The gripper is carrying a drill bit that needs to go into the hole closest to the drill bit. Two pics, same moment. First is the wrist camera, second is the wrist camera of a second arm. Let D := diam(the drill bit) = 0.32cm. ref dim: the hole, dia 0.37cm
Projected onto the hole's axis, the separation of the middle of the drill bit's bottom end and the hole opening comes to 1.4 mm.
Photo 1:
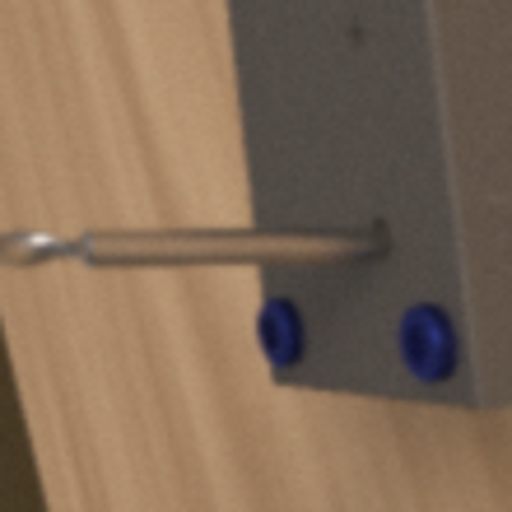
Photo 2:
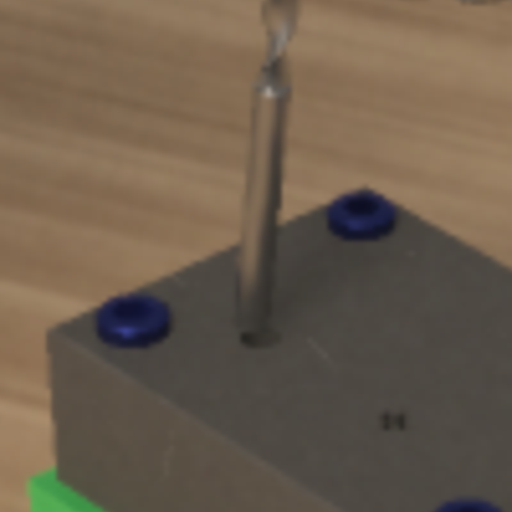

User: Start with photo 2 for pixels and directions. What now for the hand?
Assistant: Tilt the drill bit's rear end 5 degrees left and 3 degrees away from the camera, pivoting on its leading end. Move the drill bit 0.8 mm right. Then guide it straight in.
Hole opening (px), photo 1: (381, 238)
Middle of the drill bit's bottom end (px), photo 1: (371, 245)
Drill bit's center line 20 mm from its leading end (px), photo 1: (157, 248)
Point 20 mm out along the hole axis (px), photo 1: (174, 263)
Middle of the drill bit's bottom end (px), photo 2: (251, 325)
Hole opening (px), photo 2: (260, 338)
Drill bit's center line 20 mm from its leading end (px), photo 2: (267, 145)
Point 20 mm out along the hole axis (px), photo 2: (254, 153)
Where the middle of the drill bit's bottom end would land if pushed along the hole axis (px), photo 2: (251, 338)
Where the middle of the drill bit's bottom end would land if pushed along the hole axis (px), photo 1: (385, 244)
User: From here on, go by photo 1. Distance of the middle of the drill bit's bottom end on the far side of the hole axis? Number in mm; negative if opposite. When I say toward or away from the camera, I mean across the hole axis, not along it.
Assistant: -0.6
